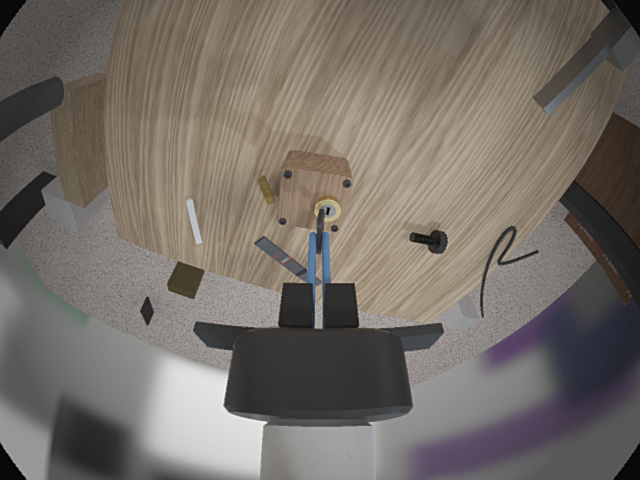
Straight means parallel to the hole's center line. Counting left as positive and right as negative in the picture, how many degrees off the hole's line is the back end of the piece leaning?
4°

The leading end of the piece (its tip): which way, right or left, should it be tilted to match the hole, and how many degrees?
Left, 4°

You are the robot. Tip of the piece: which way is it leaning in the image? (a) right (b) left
a

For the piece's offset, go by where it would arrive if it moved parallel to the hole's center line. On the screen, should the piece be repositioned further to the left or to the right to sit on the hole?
It should be repositioned further to the right.

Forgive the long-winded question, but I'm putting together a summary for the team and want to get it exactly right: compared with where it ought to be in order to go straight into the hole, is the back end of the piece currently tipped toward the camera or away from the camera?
Toward

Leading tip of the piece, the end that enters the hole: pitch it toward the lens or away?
Toward the lens

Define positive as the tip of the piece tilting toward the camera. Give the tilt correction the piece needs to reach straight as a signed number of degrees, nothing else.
14
